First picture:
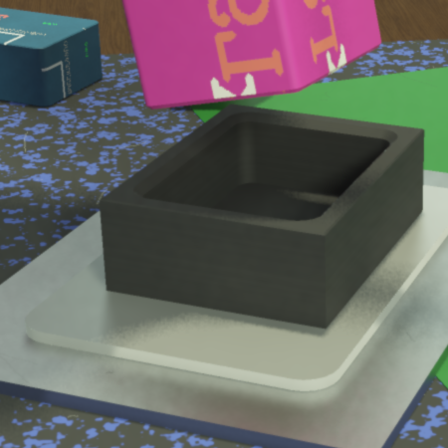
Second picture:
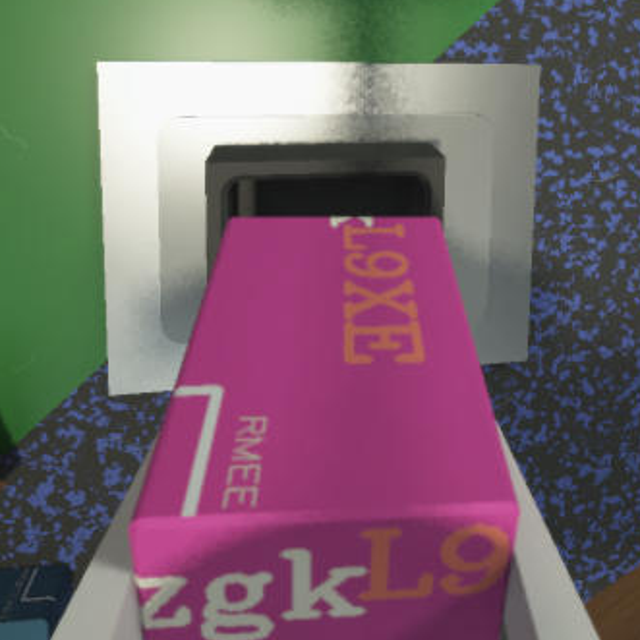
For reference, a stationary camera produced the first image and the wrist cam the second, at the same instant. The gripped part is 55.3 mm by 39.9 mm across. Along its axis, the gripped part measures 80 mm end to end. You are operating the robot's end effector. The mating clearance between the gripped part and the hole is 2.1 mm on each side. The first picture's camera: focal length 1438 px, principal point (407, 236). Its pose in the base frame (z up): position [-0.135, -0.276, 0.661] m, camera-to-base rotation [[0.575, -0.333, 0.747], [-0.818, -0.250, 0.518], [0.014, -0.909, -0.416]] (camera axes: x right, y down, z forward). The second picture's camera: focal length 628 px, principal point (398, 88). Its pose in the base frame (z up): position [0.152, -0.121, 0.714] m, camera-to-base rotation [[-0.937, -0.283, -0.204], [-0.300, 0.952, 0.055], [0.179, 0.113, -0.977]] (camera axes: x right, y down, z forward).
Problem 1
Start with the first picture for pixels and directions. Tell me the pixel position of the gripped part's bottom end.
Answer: (270, 76)

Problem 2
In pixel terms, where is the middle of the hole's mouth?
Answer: (272, 161)

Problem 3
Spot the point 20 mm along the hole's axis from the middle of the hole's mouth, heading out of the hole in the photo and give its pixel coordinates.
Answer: (270, 84)

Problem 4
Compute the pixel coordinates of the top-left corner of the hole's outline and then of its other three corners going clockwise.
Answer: (135, 193), (240, 113), (394, 133), (309, 219)

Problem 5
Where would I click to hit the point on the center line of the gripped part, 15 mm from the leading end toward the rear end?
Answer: (257, 15)

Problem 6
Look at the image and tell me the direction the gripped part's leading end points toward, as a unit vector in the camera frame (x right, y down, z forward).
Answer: [0.17, 0.95, 0.27]

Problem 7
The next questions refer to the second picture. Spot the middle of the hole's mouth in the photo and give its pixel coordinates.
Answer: (328, 250)

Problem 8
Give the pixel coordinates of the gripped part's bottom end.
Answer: (334, 280)

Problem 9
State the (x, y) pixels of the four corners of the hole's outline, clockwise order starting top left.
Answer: (227, 182), (425, 176), (422, 313), (228, 326)

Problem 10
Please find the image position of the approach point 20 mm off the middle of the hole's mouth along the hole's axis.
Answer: (334, 277)

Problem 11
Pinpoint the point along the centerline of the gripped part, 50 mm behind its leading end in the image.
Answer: (331, 438)

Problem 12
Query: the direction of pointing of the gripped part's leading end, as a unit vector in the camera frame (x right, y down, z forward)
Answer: [-0.08, -0.33, 0.94]

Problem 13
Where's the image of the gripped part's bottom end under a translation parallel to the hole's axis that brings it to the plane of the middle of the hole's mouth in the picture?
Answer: (328, 250)

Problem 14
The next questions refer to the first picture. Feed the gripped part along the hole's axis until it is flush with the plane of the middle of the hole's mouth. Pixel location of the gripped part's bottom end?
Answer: (272, 161)

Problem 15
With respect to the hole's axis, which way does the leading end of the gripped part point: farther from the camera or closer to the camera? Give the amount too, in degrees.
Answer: closer, 10 deg

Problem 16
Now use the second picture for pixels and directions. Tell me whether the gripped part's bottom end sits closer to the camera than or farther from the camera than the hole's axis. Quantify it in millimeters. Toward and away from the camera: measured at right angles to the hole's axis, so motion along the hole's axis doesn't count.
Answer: 0.0 mm
